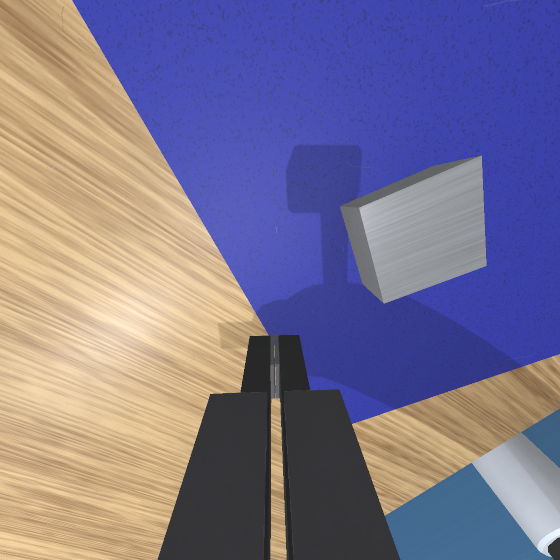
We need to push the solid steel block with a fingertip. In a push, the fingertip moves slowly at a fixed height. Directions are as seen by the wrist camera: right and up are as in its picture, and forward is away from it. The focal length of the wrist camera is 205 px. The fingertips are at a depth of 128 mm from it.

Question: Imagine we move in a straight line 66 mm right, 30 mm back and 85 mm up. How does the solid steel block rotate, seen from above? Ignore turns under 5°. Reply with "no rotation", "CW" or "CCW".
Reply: CW

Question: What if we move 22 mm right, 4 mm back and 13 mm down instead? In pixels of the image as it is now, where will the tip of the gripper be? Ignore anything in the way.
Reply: [310, 374]
